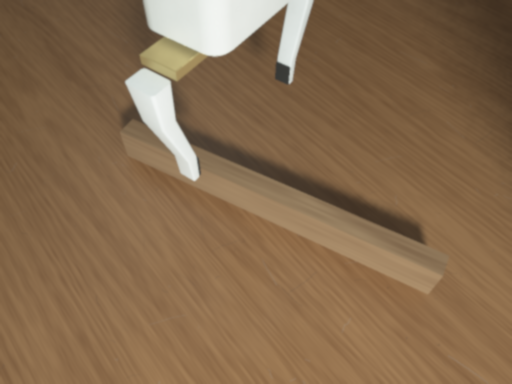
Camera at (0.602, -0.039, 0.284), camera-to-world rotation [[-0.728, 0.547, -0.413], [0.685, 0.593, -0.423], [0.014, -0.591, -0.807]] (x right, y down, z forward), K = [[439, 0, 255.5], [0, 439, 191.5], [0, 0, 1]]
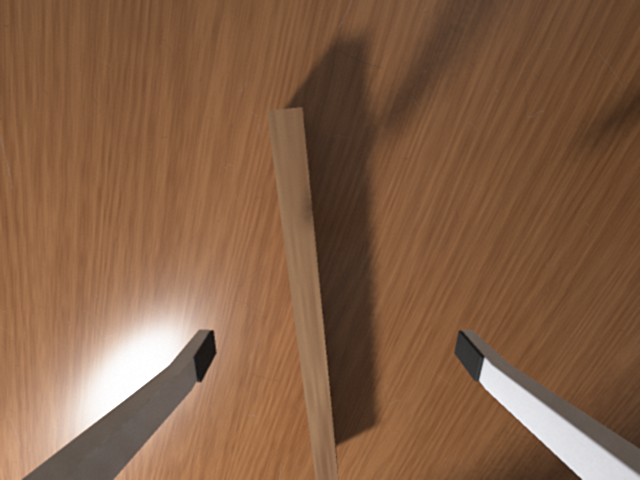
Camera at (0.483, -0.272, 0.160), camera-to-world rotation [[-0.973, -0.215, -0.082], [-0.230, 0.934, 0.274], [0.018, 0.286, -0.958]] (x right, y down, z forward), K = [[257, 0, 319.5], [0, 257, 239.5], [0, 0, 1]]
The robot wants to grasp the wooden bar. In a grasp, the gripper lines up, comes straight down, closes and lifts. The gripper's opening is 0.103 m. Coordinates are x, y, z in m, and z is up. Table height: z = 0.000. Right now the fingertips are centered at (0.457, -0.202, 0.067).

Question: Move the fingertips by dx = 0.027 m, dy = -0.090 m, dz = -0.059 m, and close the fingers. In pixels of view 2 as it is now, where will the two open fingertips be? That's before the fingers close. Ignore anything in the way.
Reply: (226, 122) and (415, 125)

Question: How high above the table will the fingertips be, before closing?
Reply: 0.008 m

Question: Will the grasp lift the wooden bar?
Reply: Yes.

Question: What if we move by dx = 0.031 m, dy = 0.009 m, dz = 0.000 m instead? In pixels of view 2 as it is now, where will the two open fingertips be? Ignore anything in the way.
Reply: (139, 346) and (380, 346)

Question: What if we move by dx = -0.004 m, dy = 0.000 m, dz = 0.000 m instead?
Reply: (224, 343) and (463, 343)

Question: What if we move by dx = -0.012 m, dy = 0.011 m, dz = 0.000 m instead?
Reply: (241, 366) and (472, 366)

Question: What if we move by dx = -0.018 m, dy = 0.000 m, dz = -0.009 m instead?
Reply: (263, 335) and (481, 335)
